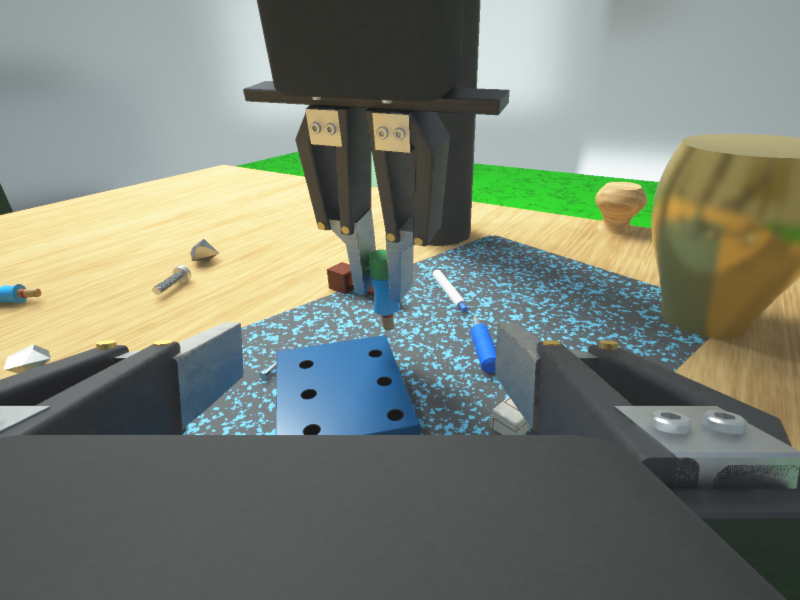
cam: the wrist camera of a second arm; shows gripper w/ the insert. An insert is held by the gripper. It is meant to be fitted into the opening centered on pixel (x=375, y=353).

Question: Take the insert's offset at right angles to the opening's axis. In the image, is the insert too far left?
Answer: No

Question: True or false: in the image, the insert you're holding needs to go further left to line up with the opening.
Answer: True

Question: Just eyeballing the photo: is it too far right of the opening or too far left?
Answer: It's too far right.

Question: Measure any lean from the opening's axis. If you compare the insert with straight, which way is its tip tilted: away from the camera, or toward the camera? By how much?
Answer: Away from the camera, 3 degrees

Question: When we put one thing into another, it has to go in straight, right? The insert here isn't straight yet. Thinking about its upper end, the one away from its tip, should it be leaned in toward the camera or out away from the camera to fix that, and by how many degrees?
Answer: Out away from the camera, 3 degrees.

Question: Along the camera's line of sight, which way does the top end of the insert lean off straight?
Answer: Toward the camera

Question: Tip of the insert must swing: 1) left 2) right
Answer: 1

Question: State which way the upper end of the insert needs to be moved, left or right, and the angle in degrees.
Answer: Right, 3 degrees

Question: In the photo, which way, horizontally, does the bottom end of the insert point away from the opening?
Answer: Right

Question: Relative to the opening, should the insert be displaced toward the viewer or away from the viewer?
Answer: Toward the viewer
